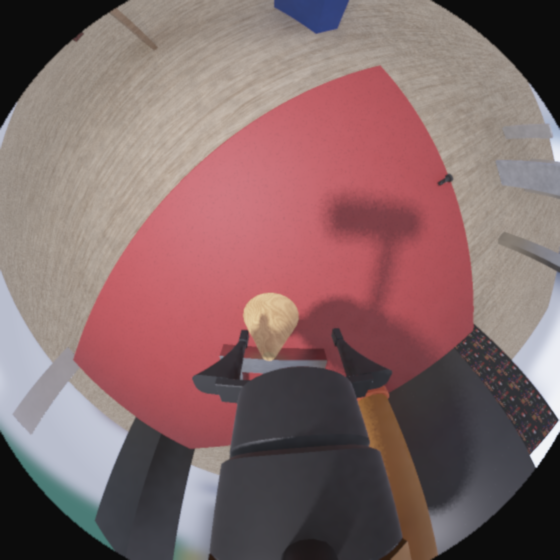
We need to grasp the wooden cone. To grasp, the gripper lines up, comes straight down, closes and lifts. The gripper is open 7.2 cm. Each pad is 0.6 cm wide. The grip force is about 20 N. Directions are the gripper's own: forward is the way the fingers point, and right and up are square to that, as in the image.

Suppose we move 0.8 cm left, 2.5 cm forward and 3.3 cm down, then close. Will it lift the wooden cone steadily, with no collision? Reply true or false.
true

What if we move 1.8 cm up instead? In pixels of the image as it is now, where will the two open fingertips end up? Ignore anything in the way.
[247, 315] and [334, 314]

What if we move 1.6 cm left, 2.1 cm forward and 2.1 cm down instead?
[238, 336] and [309, 336]

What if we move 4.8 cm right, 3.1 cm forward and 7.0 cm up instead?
[304, 244] and [379, 246]

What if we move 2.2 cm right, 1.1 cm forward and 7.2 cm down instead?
[276, 377] and [338, 373]
